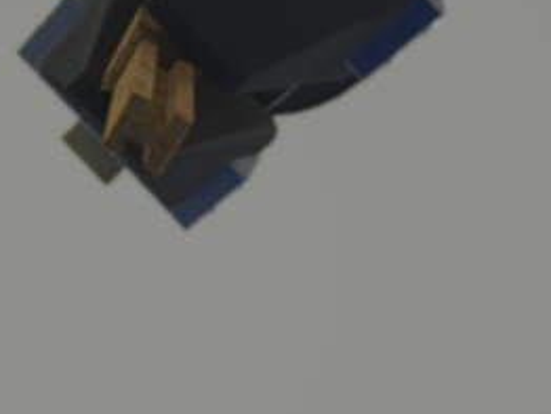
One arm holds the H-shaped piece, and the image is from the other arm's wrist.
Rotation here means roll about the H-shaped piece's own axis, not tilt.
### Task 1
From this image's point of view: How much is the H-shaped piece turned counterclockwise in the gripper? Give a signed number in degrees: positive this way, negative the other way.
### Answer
14
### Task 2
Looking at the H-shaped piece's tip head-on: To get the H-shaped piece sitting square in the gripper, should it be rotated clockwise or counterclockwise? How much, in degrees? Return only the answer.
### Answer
14° clockwise
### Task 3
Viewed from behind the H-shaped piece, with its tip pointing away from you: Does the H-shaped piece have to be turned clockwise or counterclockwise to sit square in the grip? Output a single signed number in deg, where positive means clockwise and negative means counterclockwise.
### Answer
-14
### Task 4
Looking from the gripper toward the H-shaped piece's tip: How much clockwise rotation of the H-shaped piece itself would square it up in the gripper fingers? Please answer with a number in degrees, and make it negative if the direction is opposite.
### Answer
-14
